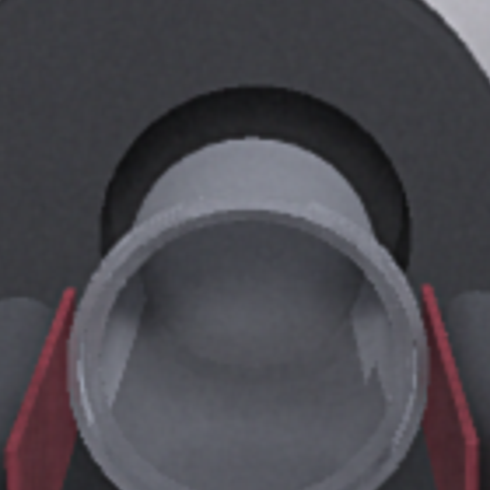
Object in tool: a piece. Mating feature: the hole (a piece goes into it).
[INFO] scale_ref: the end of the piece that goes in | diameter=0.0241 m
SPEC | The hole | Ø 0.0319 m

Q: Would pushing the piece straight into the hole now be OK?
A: Yes. It's lined up and straight, so slide it straight in.
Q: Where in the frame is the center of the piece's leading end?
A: (252, 257)
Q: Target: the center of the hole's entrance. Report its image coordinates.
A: (255, 238)
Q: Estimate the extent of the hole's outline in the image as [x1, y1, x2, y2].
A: [100, 86, 410, 384]
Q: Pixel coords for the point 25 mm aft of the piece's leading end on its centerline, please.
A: (248, 352)
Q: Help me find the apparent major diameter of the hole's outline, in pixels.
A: 312 px
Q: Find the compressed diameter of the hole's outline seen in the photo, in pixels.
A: 297 px
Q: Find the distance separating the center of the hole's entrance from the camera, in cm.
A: 16.5 cm
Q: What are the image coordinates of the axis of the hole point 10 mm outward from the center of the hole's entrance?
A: (254, 269)
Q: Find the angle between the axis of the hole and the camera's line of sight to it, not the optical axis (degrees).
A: 18°
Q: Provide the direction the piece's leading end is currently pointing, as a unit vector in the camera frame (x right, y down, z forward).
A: [-0.01, -0.19, 0.98]
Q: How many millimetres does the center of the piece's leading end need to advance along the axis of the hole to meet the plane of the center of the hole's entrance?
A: 5.5 mm
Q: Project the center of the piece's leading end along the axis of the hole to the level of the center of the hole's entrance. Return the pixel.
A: (252, 240)
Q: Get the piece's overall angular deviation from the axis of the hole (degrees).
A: 0°
